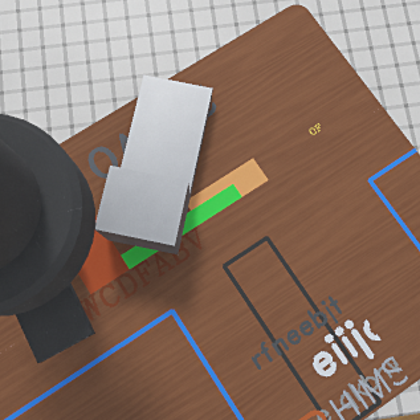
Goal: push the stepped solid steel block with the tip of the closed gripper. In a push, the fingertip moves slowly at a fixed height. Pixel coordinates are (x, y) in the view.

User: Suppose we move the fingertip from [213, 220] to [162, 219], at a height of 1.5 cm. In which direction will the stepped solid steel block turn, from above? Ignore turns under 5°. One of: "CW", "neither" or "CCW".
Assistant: CW
